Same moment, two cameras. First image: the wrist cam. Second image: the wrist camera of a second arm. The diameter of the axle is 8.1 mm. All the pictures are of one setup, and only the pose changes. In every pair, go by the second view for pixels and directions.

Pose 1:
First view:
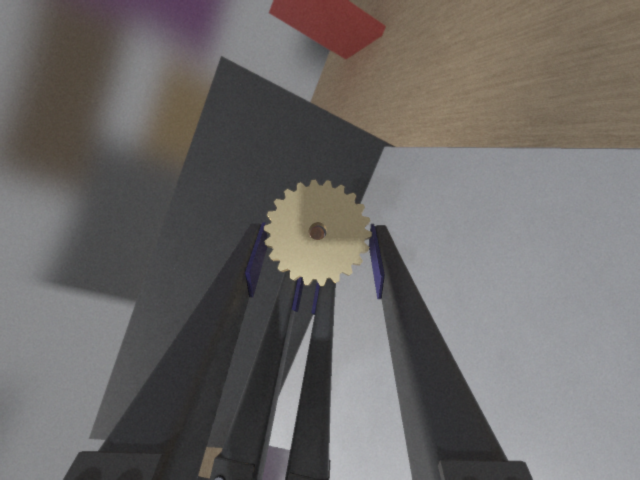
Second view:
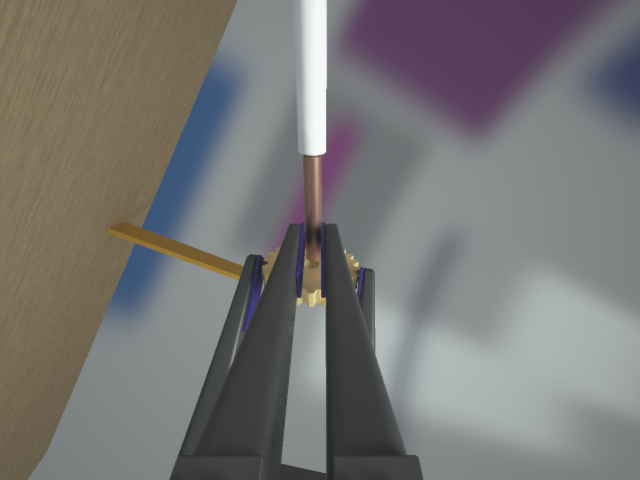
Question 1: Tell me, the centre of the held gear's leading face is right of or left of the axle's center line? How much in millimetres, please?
1.5 mm left

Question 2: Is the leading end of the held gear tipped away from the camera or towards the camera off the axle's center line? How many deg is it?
1 degree towards

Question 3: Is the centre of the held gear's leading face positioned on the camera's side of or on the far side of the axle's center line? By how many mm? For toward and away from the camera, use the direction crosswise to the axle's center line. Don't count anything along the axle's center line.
0.3 mm to the camera's side

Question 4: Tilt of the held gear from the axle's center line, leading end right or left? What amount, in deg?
3 degrees right

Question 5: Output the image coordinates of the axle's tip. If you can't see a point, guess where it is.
[314, 259]

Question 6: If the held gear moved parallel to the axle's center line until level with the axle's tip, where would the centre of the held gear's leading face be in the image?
[311, 259]

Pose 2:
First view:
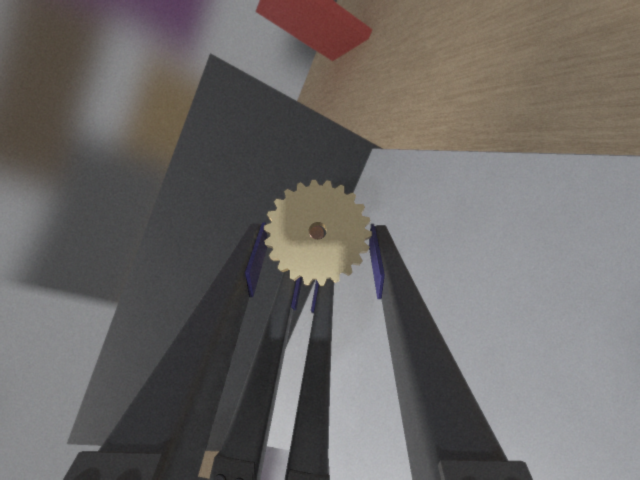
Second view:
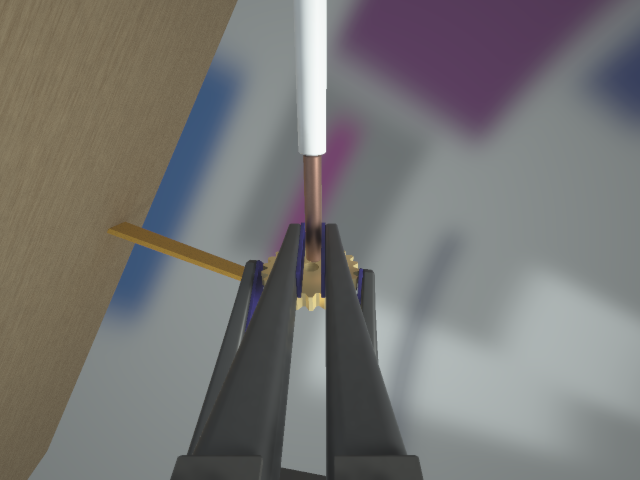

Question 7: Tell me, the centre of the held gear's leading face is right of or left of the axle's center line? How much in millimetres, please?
1.8 mm left

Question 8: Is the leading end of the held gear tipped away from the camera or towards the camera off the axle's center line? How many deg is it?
1 degree towards

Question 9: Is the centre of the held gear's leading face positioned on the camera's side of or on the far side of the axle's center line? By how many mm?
1.2 mm to the camera's side

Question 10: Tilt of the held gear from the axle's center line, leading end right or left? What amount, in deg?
0 degrees

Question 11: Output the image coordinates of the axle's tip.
[314, 259]

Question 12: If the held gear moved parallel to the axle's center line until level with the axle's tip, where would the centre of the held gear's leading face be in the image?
[310, 260]
